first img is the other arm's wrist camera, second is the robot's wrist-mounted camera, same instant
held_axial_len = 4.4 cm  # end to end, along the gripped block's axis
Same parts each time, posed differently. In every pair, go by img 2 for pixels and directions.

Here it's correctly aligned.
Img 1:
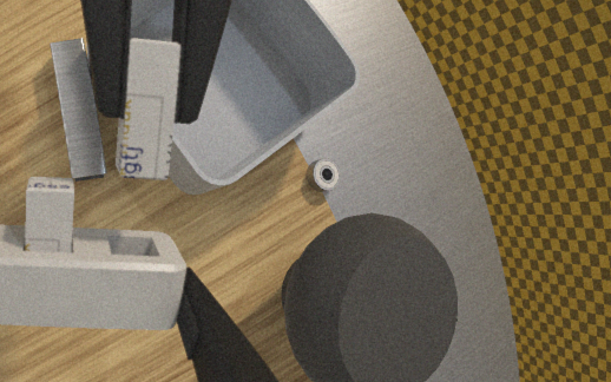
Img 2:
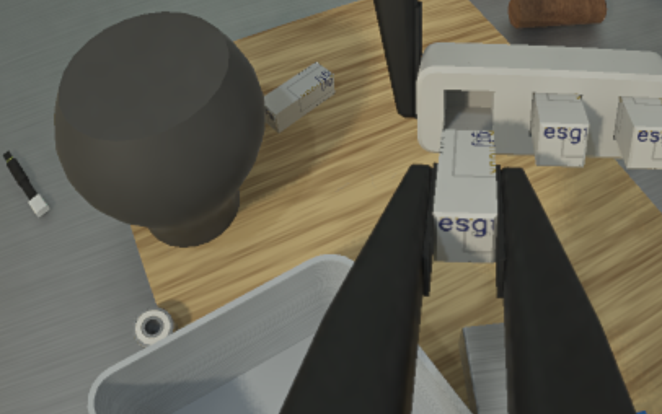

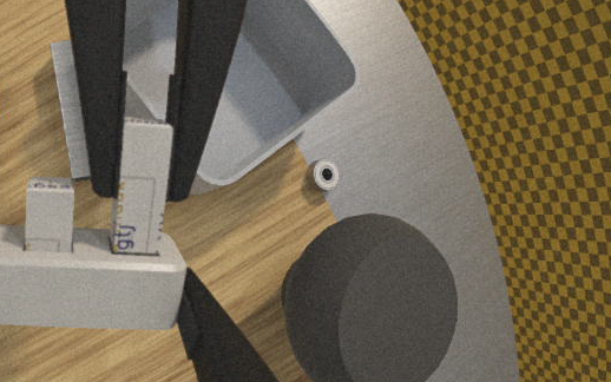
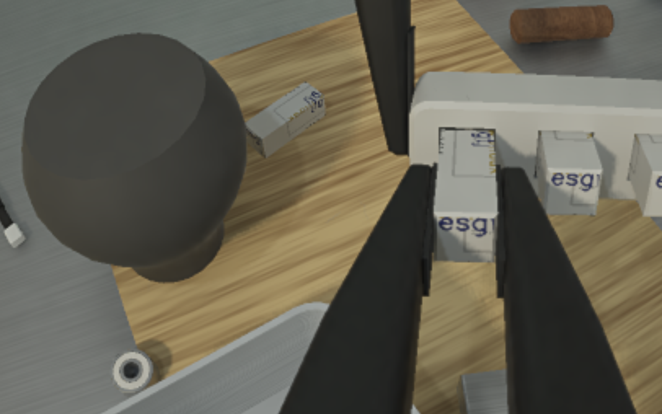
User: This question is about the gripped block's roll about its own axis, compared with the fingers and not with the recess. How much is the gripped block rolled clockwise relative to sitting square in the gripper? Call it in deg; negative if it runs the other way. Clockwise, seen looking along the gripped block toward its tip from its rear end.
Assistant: 0

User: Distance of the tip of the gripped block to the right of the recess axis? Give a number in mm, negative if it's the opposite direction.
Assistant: 0.0

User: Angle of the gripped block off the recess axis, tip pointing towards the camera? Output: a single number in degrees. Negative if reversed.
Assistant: 0
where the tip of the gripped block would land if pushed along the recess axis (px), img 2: [466, 151]

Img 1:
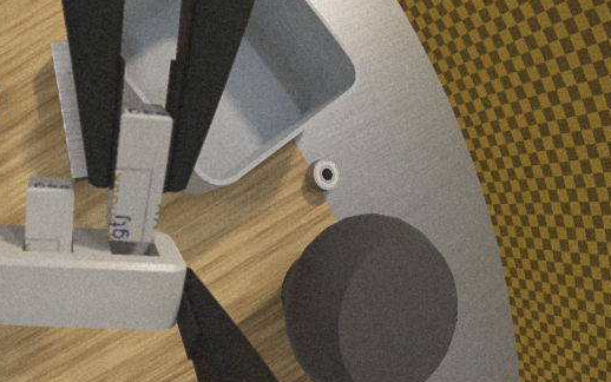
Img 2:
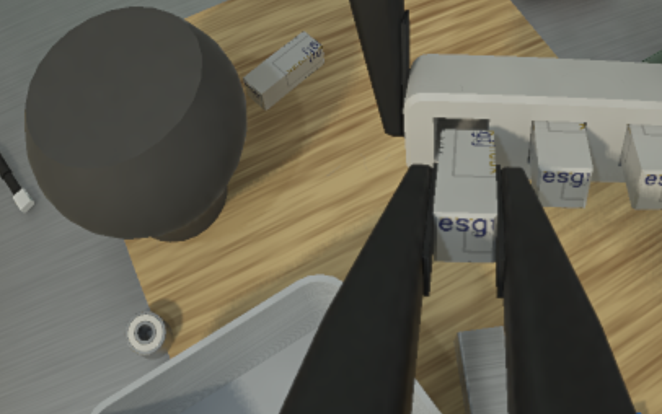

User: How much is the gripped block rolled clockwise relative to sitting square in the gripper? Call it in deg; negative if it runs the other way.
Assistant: 0

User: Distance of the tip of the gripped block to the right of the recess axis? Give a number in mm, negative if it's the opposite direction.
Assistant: +2.0

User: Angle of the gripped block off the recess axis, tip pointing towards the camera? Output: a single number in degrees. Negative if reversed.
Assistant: -9
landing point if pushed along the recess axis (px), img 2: [467, 140]
